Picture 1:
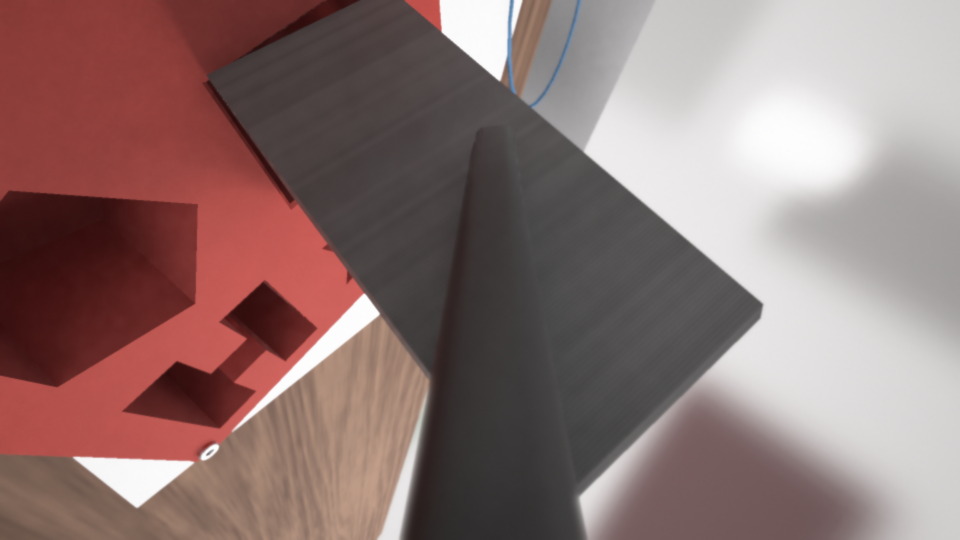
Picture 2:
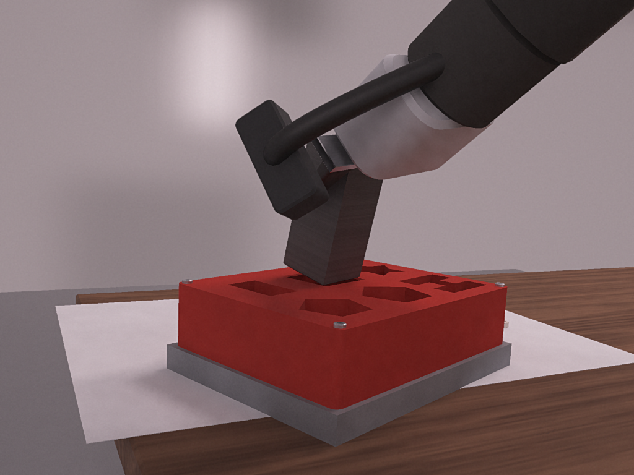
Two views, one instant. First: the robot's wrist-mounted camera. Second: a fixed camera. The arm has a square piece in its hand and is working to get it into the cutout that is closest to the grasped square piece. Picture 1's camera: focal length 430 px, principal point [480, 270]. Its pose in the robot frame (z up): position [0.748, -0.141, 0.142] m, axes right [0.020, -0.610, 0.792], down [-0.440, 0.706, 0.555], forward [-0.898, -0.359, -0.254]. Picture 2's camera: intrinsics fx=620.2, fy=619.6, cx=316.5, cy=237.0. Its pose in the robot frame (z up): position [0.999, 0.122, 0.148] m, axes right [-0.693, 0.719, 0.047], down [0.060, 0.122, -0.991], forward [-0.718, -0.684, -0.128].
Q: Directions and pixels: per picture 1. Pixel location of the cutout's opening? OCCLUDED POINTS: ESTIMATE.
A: [323, 105]
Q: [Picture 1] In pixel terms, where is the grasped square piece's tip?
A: [333, 104]
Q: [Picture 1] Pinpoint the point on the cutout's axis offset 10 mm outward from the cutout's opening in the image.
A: [351, 123]
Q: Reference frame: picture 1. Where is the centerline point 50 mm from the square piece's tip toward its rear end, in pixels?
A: [459, 244]
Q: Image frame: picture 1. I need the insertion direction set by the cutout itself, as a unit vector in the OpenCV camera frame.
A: [-0.79, -0.56, 0.25]
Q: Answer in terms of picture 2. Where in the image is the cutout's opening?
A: [323, 277]
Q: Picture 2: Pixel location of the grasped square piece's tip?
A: [321, 271]
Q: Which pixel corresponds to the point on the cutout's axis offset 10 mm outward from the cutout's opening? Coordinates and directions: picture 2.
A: [324, 264]
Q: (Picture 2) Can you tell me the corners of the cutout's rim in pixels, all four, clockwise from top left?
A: [284, 276], [322, 270], [363, 279], [325, 285]
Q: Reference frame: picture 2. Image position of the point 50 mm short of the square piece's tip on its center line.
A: [335, 207]
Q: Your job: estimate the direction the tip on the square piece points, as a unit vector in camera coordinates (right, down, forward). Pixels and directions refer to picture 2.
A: [-0.20, 0.93, 0.30]
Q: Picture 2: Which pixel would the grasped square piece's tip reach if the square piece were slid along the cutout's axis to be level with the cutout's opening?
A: [321, 278]
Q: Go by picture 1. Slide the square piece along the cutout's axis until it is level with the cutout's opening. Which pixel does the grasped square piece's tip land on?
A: [318, 95]
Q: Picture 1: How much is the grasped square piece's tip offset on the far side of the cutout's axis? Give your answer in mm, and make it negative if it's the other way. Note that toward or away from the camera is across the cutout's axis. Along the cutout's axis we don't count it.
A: -3.0
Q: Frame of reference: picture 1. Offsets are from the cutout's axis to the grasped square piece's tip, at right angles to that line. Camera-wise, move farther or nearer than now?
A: Farther
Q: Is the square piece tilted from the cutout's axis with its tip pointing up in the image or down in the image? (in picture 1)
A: up
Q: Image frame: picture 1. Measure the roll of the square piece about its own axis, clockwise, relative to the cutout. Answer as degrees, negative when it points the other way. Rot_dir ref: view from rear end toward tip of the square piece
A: -1
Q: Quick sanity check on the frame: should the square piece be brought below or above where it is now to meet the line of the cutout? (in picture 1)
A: Below
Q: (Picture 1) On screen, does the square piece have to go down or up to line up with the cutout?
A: Down
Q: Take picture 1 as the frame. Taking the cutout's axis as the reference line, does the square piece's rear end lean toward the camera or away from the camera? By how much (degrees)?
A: toward, 8°
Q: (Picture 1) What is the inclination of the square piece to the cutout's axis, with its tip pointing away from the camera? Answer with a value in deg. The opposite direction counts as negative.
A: 8
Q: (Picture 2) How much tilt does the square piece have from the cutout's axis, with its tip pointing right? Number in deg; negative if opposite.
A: -9
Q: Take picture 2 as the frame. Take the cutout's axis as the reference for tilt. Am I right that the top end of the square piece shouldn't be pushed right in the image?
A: Yes
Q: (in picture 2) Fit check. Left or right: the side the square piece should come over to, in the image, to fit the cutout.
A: Right
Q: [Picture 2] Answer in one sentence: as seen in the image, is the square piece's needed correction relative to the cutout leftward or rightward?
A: Its needed correction is rightward.
